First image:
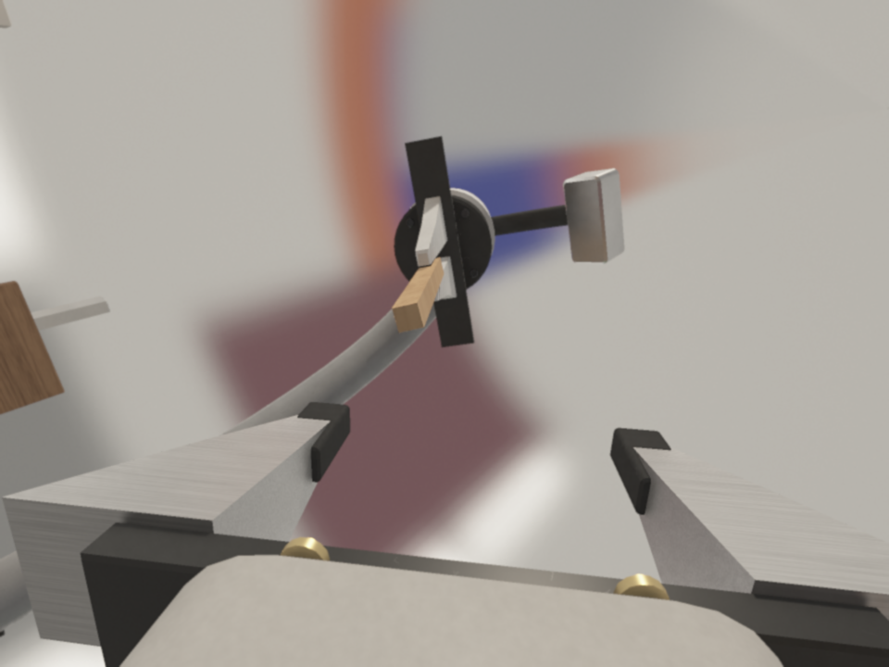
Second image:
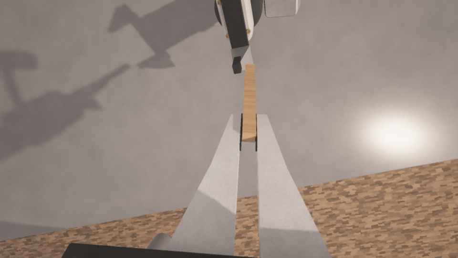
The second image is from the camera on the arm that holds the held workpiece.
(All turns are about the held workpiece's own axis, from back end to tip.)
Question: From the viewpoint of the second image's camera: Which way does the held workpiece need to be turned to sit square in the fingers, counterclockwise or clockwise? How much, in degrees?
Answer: counterclockwise, 4°

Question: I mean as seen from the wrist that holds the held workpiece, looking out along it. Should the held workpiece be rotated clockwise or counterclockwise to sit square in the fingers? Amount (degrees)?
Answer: counterclockwise, 4°

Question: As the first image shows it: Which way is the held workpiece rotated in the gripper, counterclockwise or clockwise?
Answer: counterclockwise

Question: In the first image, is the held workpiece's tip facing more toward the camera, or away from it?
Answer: toward
